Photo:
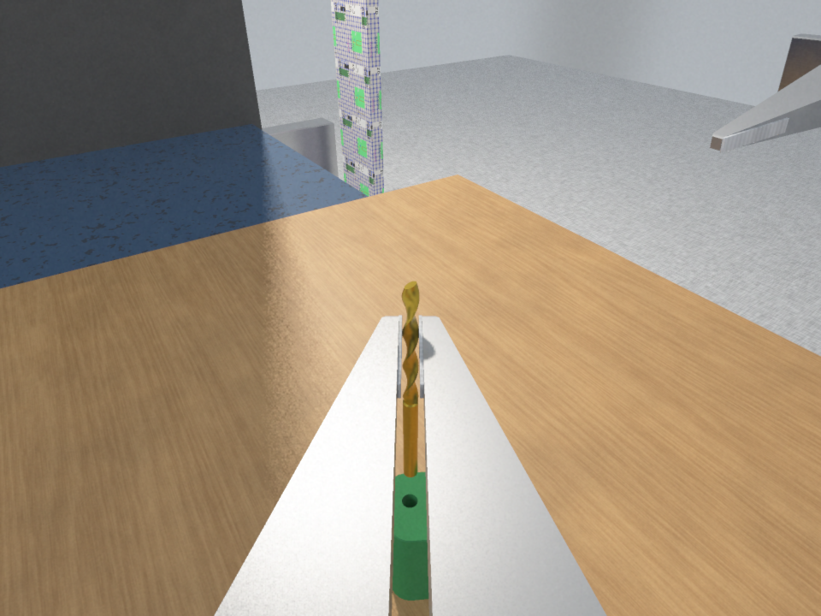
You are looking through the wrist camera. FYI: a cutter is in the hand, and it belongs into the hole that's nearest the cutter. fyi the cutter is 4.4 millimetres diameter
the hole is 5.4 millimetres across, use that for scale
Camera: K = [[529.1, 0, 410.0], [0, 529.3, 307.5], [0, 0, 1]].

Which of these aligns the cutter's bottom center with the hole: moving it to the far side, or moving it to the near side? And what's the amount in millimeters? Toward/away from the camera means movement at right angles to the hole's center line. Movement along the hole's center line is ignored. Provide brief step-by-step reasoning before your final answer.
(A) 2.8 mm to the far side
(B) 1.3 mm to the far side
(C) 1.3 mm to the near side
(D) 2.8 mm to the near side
Bottom at [410, 472], hole at [409, 500]
Gap along the axis ≈ 18.5 mm
Pushed straight in, it lands at [410, 508]
Its miss has a component of 7.2 px to the near side
Scale that way ≈ 2.6 px/mm
Offset = 7.2 / 2.6 = 2.8 mm
=> A

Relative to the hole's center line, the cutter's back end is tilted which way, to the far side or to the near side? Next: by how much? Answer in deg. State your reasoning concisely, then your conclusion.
If it were straight, the cutter would be seen about 38° from end-on
It's seen about 38° from end-on
Its back end leans 38 - 38 = 0°
=> 0 deg

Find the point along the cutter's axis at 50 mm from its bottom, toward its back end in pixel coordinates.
[410, 348]

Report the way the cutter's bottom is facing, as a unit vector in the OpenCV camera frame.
[0.00, 0.82, 0.57]

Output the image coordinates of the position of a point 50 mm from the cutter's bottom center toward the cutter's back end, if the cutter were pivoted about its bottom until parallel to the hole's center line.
[410, 348]

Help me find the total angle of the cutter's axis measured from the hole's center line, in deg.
0 deg
